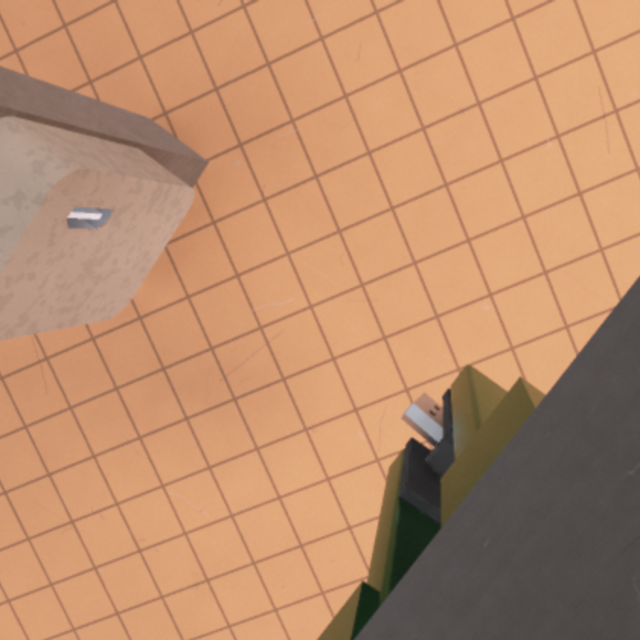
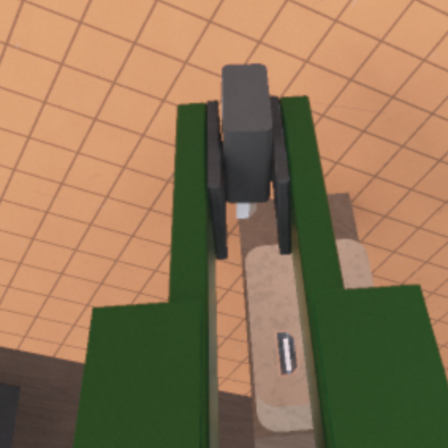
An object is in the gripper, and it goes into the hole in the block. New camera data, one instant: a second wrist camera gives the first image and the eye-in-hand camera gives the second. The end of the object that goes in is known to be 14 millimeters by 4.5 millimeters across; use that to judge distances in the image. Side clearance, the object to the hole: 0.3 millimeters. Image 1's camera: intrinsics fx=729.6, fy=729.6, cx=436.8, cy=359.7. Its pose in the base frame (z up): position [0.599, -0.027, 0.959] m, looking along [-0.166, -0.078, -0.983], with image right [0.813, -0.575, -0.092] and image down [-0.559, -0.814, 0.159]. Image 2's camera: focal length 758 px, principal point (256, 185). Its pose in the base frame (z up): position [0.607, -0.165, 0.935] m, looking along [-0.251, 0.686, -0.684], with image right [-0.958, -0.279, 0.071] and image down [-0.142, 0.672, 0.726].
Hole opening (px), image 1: (88, 218)
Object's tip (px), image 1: (411, 405)
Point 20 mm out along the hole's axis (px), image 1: (168, 276)
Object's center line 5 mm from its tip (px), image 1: (430, 421)
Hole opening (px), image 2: (287, 352)
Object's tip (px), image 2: (245, 194)
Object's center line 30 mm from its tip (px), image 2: (246, 101)
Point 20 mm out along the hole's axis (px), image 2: (286, 316)
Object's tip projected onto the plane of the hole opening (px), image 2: (257, 361)
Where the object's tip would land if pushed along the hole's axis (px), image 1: (105, 179)
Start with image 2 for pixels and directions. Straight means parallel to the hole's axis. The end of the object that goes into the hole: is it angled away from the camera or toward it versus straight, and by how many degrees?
Away from the camera, 4.4°
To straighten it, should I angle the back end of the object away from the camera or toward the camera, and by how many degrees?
Away from the camera, 4.4 degrees
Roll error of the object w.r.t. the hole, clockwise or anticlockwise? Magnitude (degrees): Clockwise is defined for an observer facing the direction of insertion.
Clockwise, 0.8°
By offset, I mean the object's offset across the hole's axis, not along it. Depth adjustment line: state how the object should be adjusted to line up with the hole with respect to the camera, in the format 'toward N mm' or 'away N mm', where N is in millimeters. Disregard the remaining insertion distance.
away 2.7 mm
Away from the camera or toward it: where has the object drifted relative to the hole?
Toward it
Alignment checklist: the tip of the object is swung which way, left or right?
left
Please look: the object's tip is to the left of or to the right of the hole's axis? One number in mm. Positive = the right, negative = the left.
-9.1
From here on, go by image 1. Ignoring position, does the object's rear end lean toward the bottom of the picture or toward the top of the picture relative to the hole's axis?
Down
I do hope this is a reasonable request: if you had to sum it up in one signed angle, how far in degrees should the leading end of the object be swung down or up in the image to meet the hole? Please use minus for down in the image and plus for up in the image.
-4.1°
